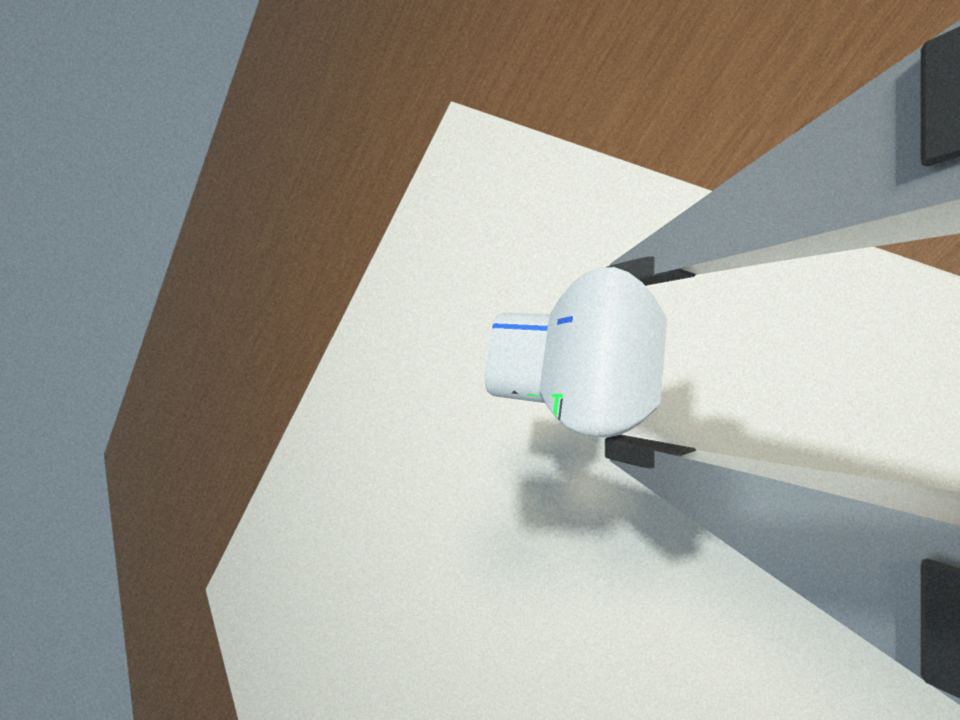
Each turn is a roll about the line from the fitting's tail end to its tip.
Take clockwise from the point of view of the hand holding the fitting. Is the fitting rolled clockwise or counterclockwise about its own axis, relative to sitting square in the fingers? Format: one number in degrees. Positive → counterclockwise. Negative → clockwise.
-11
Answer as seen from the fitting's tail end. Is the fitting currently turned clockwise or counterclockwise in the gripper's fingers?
Clockwise
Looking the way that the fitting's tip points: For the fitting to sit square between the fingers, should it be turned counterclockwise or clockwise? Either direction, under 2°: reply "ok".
Counterclockwise
